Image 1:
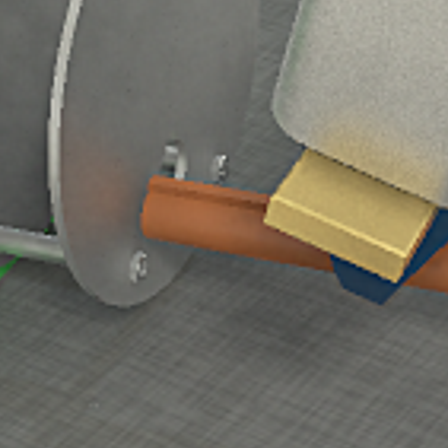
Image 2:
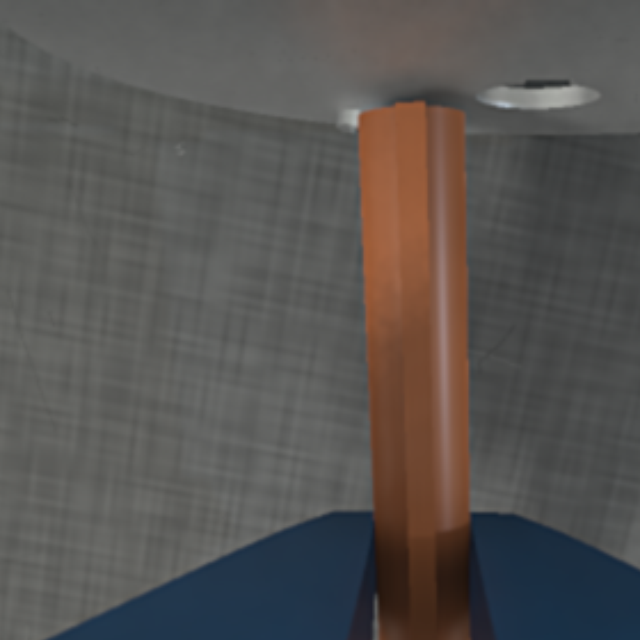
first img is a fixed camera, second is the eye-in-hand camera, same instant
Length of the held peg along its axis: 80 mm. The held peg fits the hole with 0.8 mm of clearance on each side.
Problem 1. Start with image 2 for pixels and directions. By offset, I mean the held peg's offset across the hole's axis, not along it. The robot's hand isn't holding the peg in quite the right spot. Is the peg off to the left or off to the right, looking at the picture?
It's off to the left.

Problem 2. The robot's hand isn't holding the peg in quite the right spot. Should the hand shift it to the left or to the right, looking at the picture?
It should shift it to the right.

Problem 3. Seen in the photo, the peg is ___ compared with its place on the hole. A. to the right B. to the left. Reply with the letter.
B

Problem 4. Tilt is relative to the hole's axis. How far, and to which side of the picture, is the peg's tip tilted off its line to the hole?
2° to the left

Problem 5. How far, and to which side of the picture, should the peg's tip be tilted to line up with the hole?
2° to the right
